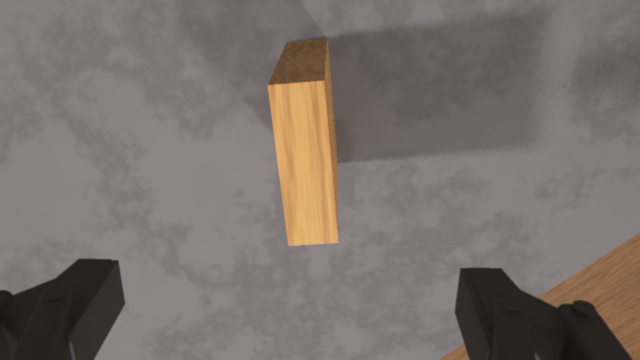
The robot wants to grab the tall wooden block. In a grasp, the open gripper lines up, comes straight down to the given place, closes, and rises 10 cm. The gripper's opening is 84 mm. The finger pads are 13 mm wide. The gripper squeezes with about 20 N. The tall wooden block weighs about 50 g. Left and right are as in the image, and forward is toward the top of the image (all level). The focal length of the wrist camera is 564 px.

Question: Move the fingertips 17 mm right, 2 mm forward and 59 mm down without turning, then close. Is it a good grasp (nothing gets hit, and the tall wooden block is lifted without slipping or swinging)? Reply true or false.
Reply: false
